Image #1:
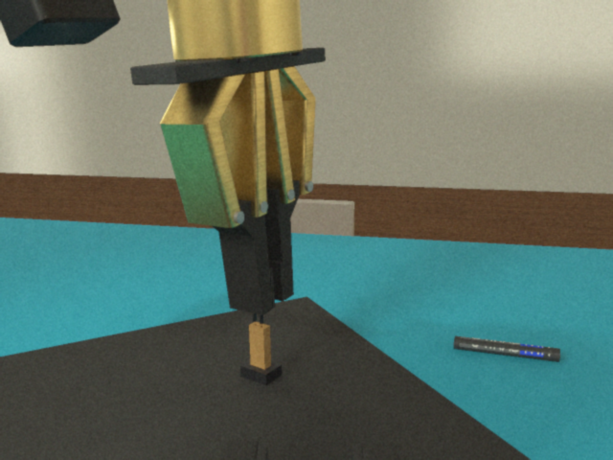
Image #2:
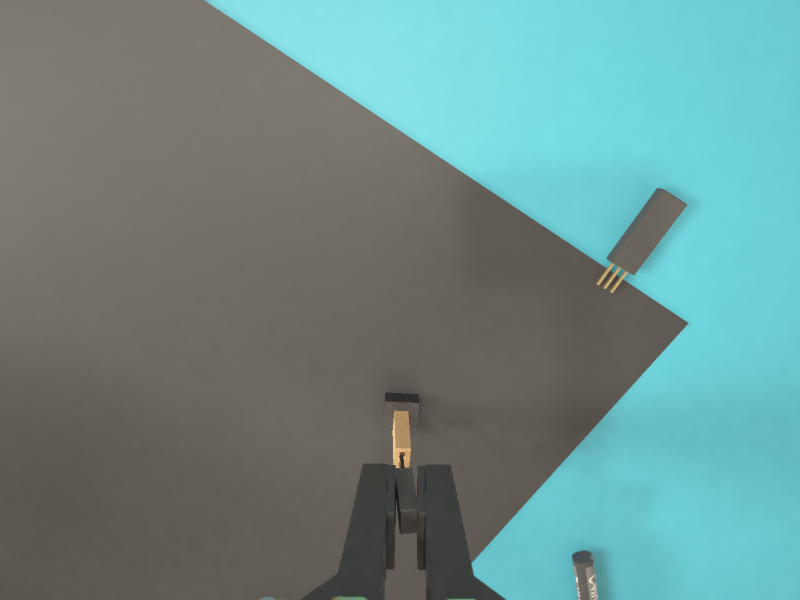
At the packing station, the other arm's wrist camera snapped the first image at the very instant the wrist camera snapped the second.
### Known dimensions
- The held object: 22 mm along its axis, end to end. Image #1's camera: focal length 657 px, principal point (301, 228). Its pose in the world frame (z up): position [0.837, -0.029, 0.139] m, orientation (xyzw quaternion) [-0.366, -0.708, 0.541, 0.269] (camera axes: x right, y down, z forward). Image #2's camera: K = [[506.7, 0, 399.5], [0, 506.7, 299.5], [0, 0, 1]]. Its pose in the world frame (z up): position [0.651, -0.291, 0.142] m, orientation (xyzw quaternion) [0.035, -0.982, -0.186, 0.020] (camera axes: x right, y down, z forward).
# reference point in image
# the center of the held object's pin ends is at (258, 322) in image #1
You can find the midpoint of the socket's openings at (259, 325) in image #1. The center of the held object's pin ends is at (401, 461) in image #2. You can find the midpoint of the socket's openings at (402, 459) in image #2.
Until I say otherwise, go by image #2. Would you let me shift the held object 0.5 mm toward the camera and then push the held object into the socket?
Not yet. That move goes the wrong way. Tilt the held object's rear end 3.3° left and 2.4° toward the camera, pivoting on its tip. Twist it 4.2° clockwise, as seen from its rear end. Move the held object 0.5 mm away from the camera. Then slide it straight in.

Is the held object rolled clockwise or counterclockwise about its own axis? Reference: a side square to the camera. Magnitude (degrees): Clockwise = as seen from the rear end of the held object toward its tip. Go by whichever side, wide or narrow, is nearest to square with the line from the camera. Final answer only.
6.1° clockwise

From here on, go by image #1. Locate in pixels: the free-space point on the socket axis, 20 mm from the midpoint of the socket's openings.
(257, 281)

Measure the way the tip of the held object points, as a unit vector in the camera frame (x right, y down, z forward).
[-0.05, 0.97, 0.24]

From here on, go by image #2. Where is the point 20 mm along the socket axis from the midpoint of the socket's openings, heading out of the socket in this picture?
(404, 512)

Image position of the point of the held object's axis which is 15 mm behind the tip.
(406, 501)

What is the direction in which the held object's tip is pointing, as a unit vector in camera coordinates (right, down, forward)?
[-0.09, -0.40, 0.91]

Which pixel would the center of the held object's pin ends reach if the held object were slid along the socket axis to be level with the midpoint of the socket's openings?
(401, 458)

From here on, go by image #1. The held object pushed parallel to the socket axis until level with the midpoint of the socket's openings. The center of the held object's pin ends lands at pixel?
(258, 325)

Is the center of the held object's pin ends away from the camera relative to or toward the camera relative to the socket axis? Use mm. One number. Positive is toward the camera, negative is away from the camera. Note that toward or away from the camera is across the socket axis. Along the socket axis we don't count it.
-0.1
